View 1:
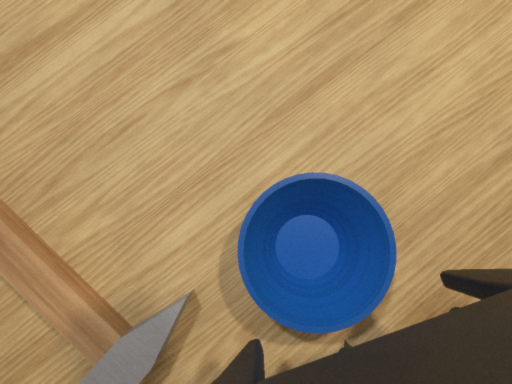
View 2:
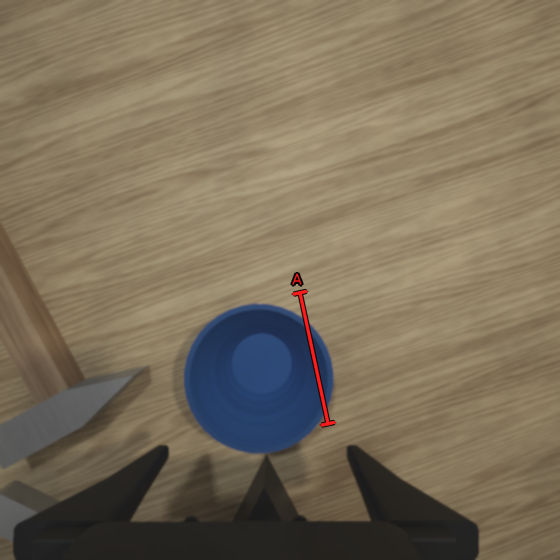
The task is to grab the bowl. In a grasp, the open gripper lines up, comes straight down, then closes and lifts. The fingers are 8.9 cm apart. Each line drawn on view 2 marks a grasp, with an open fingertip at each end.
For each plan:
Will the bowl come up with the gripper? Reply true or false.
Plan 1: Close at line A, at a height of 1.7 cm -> false
